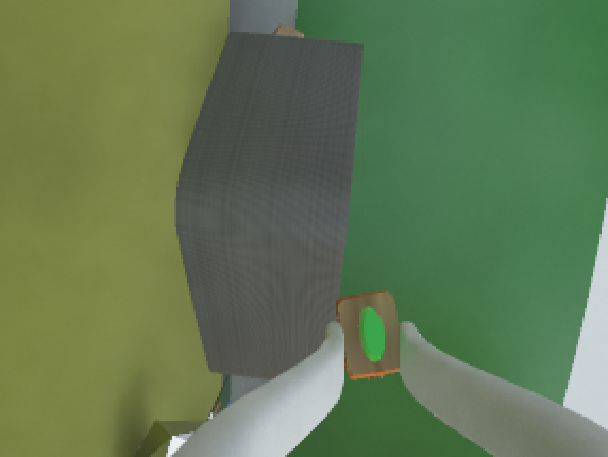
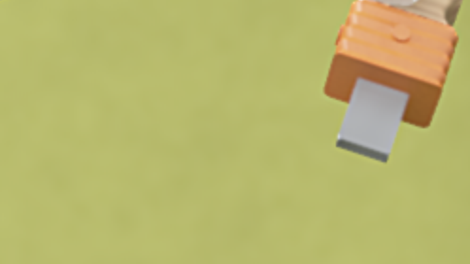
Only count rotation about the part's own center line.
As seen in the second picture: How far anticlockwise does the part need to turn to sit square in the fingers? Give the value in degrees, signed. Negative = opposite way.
10
